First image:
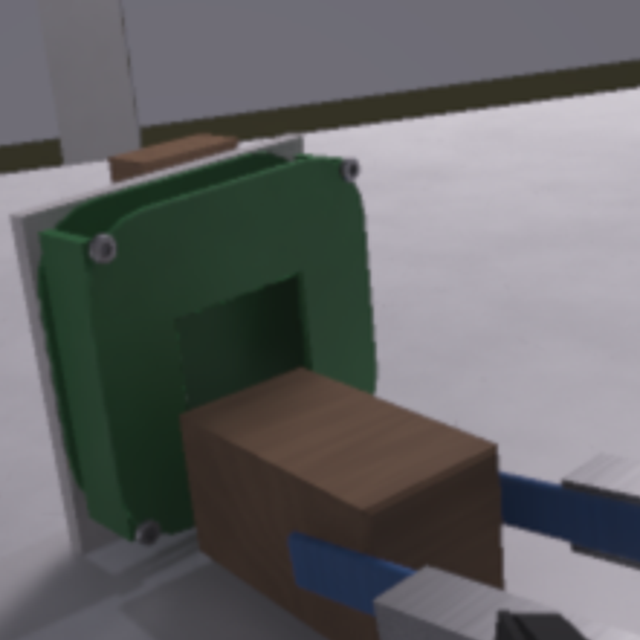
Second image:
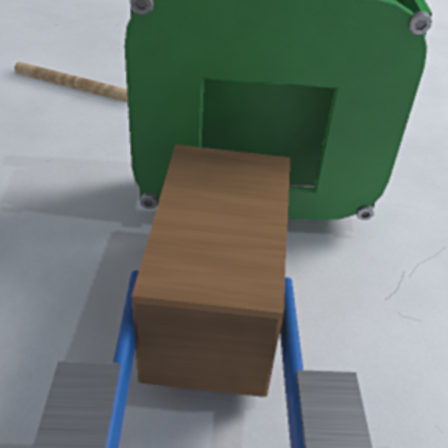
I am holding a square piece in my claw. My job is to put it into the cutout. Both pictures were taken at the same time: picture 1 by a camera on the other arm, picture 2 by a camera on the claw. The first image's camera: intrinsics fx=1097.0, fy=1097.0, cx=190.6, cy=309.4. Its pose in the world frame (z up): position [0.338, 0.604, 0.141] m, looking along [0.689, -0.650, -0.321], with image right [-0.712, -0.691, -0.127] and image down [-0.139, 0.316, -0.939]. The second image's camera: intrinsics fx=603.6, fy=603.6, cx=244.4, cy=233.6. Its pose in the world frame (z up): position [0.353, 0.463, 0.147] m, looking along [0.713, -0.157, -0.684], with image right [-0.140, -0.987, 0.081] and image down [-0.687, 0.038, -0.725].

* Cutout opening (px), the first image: (250, 372)
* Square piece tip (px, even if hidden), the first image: (248, 456)
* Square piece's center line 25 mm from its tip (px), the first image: (315, 491)
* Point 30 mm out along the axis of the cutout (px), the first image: (340, 402)
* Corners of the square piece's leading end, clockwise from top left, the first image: (181, 416), (295, 371), (308, 493), (199, 543)
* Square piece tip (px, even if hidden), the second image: (229, 193)
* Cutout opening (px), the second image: (263, 140)
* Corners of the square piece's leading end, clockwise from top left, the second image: (179, 145), (286, 158), (273, 236), (178, 225)
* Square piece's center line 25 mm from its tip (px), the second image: (221, 246)
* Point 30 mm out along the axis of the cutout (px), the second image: (266, 201)
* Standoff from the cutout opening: 7.1 mm
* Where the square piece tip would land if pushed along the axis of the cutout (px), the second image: (229, 179)
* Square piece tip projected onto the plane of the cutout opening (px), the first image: (228, 448)
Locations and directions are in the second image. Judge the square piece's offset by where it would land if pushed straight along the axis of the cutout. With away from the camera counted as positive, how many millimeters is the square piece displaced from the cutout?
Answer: 15.6 mm
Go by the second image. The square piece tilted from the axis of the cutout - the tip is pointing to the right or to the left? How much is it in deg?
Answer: 5° right
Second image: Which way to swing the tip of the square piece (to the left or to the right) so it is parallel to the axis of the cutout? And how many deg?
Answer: 5° left
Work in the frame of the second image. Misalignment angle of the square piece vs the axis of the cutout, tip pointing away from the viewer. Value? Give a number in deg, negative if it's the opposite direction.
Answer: 1
